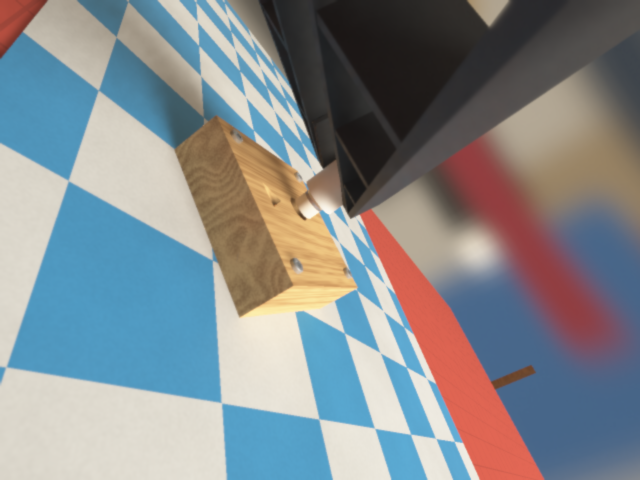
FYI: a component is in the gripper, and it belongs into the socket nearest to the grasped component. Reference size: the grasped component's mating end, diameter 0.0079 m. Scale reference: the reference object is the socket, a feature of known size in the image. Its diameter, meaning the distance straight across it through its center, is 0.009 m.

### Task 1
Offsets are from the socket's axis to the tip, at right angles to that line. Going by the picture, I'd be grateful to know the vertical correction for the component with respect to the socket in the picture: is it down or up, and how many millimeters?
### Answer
Up, 0.7 mm
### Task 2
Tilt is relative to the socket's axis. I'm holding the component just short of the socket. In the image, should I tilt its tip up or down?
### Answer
Up
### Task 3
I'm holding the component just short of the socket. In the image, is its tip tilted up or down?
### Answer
Down
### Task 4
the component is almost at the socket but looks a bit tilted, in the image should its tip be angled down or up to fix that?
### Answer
its tip should be angled up.
